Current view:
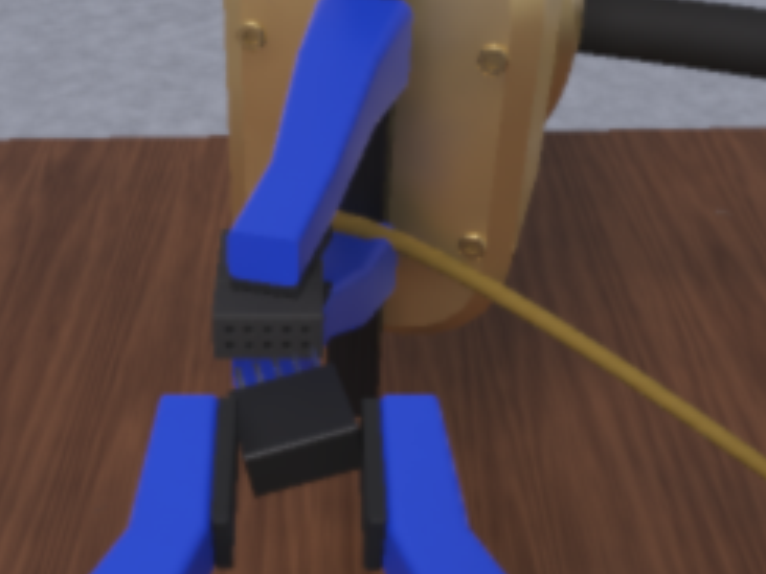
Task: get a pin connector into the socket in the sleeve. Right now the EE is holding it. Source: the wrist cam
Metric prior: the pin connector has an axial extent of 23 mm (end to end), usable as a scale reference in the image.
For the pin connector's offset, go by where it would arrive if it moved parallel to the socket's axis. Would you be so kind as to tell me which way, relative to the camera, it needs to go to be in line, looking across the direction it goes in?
Toward the camera
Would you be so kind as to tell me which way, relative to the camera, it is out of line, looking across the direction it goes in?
Away from the camera
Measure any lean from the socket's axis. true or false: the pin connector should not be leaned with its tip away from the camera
true
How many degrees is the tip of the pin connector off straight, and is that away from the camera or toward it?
7°, away from the camera
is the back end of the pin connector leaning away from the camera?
no
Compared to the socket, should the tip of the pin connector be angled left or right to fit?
Right.
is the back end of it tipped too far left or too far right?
right
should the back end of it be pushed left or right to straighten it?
left
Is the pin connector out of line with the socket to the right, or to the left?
right
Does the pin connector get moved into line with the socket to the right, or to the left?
left
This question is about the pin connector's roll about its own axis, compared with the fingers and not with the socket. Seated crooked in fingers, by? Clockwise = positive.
-12°
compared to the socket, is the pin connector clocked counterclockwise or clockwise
counterclockwise
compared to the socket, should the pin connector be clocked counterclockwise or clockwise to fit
clockwise
